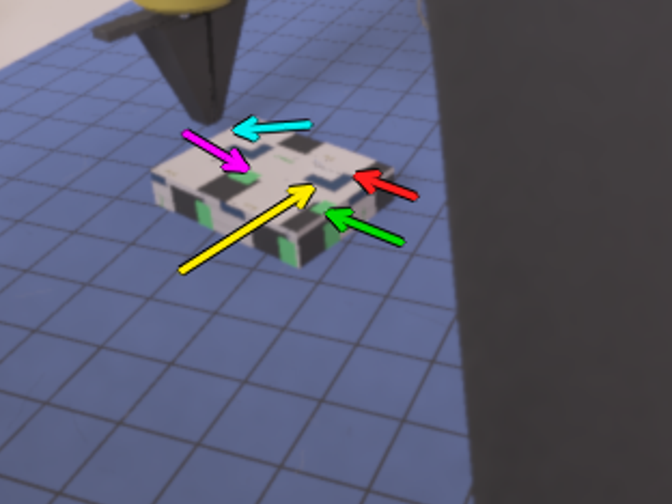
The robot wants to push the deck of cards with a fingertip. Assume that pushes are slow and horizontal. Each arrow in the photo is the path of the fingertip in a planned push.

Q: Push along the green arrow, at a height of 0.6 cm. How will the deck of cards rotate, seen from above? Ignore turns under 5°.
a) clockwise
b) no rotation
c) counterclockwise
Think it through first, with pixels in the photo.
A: The push goes from (400, 242) to (330, 213).
In the photo, it goes mostly left.
The center of mass is at (274, 185). Projected to the push's height, it's at (274, 191).
The push's line passes through the center of mass.
Pushing left, through the center of mass, slides it with almost no turn.
Answer: b
